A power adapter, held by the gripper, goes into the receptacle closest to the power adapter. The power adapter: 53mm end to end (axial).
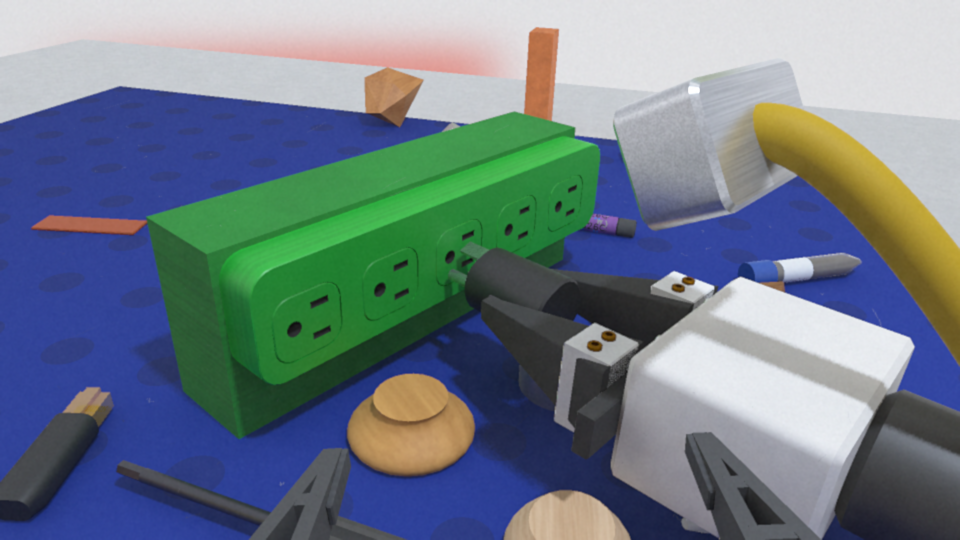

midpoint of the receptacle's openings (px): [459, 252]
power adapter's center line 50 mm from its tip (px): [553, 309]
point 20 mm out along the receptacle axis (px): [495, 268]
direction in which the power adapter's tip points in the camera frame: [-0.71, -0.34, 0.61]
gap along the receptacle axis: 2.7 mm
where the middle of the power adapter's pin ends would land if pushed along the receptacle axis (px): [455, 263]

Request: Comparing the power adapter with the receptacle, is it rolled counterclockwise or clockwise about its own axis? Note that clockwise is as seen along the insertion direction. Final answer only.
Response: counterclockwise

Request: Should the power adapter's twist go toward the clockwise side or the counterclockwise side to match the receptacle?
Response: clockwise

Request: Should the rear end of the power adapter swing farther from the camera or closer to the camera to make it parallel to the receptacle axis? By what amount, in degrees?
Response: farther, 3°

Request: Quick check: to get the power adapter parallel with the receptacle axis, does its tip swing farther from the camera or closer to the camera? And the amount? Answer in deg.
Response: closer, 3°
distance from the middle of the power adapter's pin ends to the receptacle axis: 4.8 mm
